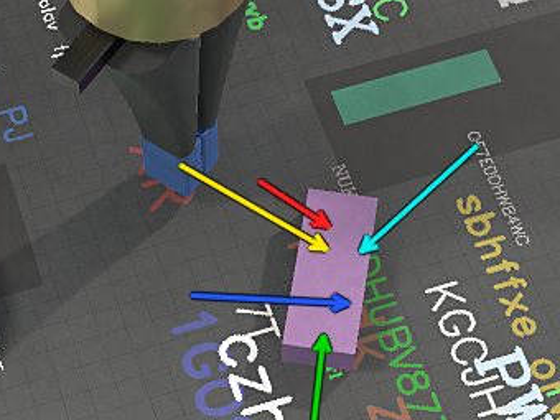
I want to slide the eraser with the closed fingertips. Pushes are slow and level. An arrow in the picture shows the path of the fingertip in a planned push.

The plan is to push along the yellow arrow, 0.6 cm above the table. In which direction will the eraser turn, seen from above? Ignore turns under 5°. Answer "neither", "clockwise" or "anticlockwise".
clockwise
